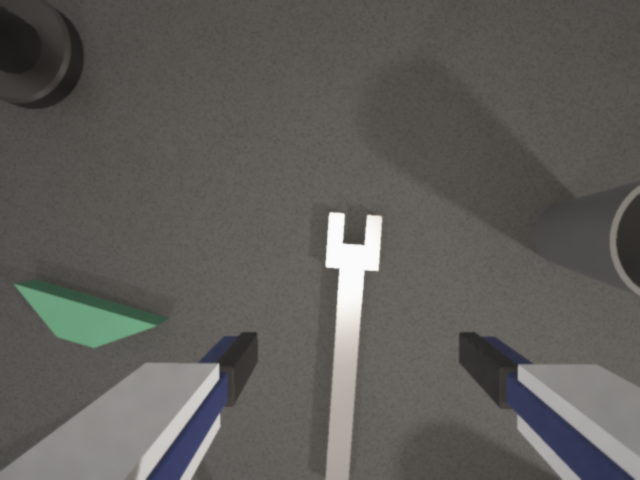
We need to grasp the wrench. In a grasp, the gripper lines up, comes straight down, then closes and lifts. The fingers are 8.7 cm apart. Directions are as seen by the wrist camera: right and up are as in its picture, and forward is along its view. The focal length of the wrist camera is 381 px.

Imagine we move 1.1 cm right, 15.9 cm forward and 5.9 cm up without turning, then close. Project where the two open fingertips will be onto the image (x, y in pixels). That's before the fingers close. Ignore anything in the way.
(300, 226) and (403, 225)

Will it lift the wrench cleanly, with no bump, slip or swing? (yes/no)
no
